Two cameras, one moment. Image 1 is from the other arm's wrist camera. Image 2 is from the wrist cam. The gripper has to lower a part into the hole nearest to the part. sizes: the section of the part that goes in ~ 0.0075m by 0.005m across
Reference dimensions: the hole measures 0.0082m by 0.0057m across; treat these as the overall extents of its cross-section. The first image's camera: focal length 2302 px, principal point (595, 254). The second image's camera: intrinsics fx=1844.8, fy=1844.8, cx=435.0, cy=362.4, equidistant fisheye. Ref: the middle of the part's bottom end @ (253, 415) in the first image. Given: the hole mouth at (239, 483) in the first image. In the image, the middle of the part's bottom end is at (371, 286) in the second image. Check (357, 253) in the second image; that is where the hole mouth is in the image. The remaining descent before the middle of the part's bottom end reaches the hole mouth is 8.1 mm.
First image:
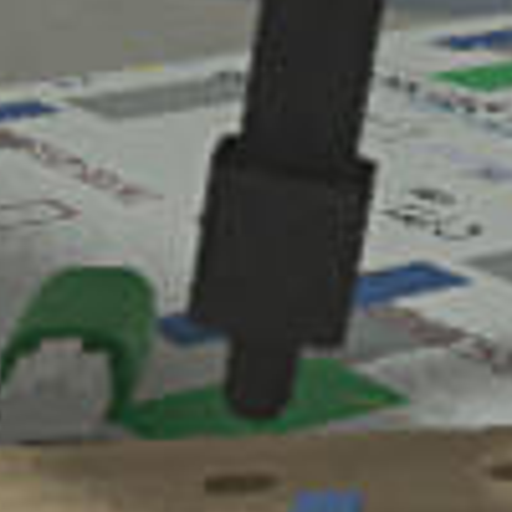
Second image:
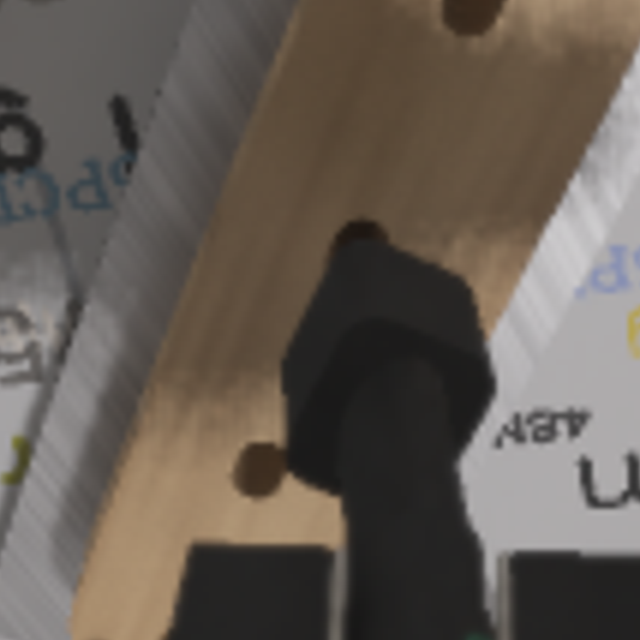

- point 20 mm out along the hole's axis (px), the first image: (230, 306)
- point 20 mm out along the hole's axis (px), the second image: (346, 369)
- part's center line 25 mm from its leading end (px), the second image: (387, 402)
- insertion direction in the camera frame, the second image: [0.02, -0.58, 0.81]
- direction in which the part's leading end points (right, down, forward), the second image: [-0.08, -0.43, 0.90]
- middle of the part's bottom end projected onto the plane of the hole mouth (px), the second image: (375, 242)
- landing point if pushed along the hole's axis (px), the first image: (257, 486)
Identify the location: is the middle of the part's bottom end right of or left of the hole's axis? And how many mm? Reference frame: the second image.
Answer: 2 mm right
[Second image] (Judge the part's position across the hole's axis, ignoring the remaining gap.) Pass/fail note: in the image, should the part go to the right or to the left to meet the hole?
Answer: To the left
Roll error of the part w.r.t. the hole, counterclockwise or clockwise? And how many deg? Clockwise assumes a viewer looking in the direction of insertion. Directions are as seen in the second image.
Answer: 5° clockwise
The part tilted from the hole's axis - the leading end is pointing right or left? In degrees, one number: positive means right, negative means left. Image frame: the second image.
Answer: -5
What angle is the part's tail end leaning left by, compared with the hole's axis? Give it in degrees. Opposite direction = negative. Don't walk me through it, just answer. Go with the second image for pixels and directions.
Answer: -5
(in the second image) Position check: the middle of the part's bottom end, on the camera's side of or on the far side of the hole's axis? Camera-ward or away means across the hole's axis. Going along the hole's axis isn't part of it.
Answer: camera's side
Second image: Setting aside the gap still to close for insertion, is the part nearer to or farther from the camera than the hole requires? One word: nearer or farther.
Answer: nearer
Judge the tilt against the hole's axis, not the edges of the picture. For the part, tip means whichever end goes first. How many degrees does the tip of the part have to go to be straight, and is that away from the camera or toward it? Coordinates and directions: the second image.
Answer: 11°, toward the camera
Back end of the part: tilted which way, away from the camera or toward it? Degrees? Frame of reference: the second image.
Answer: Toward the camera, 11°
